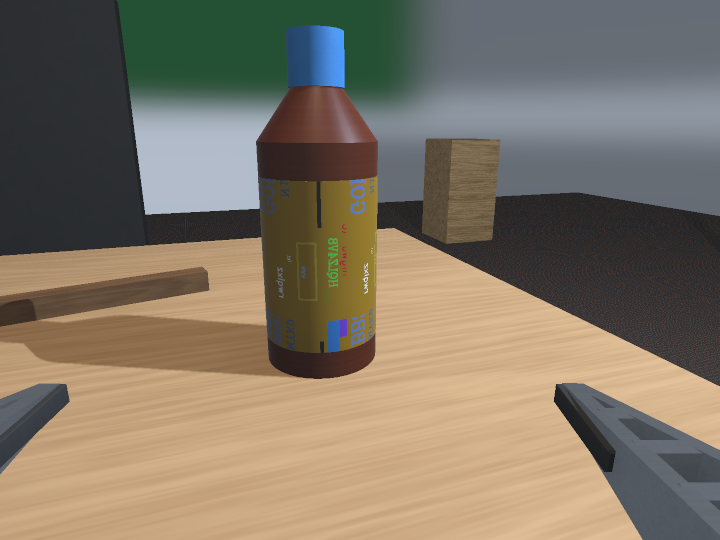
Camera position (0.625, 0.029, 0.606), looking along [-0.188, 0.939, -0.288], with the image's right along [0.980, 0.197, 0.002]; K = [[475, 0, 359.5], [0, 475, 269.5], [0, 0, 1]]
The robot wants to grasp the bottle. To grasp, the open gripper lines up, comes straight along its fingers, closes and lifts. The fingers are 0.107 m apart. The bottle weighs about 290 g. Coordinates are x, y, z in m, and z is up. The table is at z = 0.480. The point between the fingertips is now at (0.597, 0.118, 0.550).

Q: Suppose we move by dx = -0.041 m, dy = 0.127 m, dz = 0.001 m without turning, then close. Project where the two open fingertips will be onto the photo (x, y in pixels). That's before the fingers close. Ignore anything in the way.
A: (197, 244) and (417, 244)

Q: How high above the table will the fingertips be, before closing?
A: 0.072 m

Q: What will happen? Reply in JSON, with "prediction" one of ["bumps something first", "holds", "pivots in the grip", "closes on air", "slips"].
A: {"prediction": "slips"}
